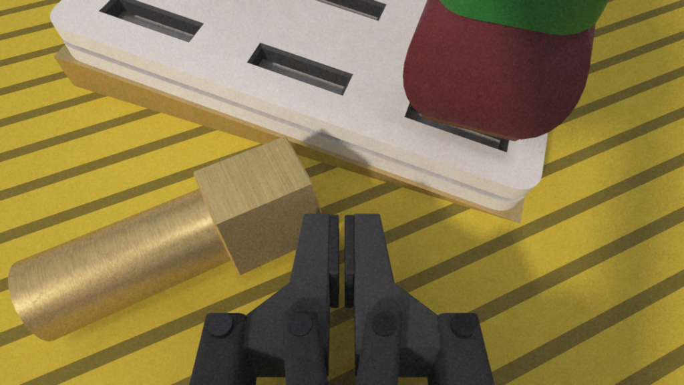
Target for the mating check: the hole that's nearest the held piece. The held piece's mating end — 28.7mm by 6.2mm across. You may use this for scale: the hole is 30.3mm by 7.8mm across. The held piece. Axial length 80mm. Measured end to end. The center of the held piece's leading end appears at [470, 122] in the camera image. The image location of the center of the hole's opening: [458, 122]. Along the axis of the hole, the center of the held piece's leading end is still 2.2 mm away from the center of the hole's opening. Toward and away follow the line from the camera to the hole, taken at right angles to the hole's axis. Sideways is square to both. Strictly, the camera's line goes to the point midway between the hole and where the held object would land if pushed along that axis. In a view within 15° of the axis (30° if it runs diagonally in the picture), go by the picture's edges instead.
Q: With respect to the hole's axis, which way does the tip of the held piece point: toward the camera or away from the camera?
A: away
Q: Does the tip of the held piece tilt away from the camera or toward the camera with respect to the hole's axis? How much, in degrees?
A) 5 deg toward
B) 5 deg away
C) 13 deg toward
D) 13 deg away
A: B
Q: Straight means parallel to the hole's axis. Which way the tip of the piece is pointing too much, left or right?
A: It points too much to the right.
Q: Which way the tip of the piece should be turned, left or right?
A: It should be turned to the left.
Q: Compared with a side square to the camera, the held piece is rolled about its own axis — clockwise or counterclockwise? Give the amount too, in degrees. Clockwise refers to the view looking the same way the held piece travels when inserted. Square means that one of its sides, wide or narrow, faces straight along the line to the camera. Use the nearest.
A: 3 deg counterclockwise
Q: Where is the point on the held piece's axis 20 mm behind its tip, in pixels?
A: [487, 75]
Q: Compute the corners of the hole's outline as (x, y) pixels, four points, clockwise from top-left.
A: [414, 97], [508, 129], [504, 148], [408, 115]
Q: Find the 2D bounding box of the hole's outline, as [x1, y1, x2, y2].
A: [408, 97, 508, 148]
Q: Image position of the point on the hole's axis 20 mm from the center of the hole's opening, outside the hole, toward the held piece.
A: [484, 75]
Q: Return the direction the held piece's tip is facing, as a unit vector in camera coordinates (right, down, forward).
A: [0.05, 0.46, 0.89]
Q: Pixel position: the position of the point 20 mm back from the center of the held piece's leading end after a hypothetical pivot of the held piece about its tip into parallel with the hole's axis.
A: [498, 74]
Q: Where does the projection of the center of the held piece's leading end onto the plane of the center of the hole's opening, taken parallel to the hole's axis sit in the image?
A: [467, 126]
